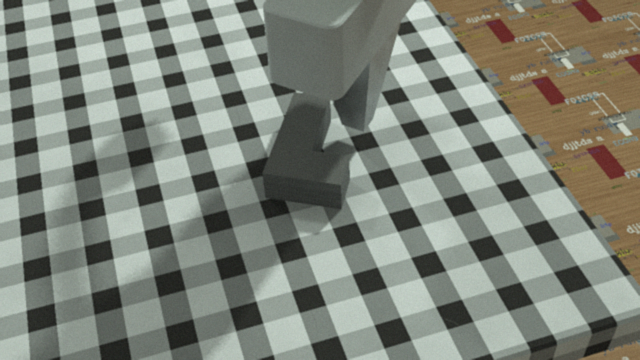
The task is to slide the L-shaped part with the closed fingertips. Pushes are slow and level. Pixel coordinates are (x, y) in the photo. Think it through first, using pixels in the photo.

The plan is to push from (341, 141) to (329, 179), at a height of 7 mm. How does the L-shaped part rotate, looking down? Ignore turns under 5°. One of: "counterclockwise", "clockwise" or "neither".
Center of mass: (305, 153)
Looking along the push, its line passes 21 mm left of the center of mass.
Pushing on the left turns it clockwise.
Answer: clockwise
